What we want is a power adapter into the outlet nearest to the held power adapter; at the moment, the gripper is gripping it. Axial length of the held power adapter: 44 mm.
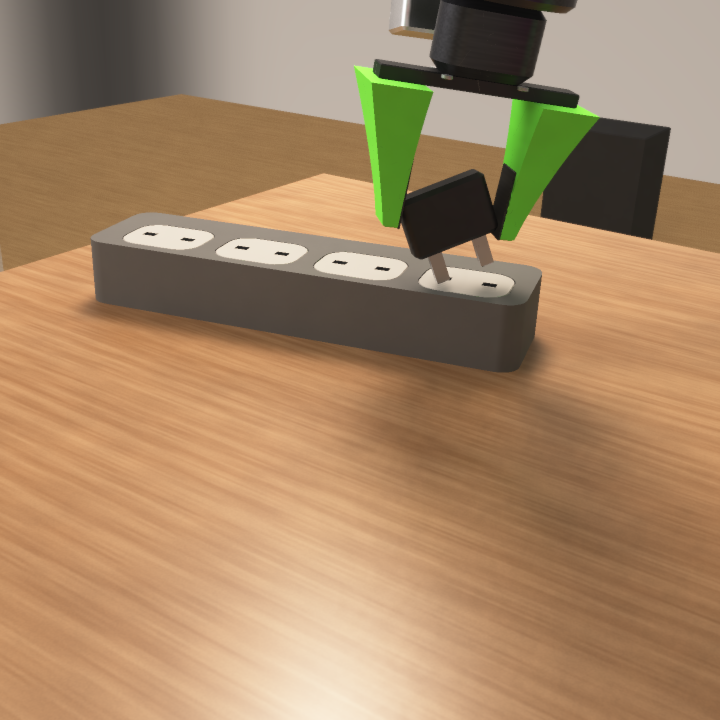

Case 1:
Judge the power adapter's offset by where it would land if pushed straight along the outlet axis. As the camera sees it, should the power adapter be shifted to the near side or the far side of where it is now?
the far side
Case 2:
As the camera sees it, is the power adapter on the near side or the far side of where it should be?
the near side
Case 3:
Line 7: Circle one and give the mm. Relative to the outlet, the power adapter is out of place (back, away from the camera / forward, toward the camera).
Forward, toward the camera, 5 mm
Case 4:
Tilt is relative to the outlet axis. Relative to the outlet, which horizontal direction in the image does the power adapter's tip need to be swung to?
Left
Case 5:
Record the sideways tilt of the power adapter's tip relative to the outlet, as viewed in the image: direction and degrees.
Right, 21°
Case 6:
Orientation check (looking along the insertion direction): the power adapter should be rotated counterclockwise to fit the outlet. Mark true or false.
False
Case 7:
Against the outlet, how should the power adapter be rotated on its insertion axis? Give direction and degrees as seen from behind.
Clockwise 31°
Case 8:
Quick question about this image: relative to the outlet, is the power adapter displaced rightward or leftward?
It's displaced leftward.
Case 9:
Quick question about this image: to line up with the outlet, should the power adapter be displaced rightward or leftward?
It should be displaced rightward.
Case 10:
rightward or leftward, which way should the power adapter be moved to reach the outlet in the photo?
rightward
